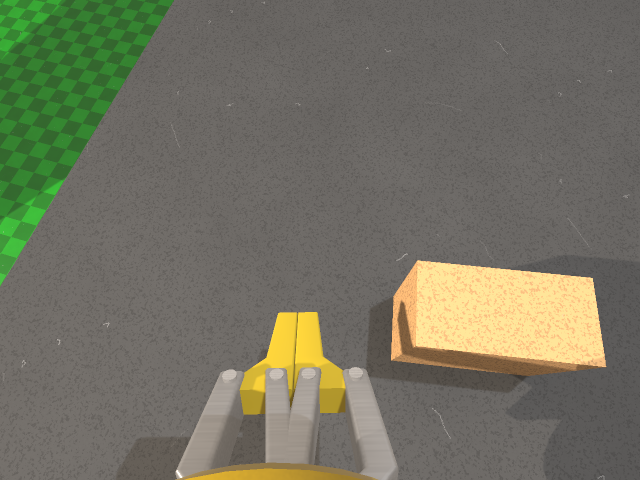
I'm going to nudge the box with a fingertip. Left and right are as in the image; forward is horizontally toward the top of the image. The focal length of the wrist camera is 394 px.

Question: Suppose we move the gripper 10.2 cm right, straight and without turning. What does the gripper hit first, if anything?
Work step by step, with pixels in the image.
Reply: Path of the gripper's tip: (298, 323) to (549, 324)
Height above the table: 5.5 cm to 5.5 cm
After 3.7 cm, a finger hits the box at (417, 345).
Answer: The box

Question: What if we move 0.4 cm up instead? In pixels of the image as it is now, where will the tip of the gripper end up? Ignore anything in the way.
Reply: (297, 322)

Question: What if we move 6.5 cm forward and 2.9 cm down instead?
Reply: (303, 212)
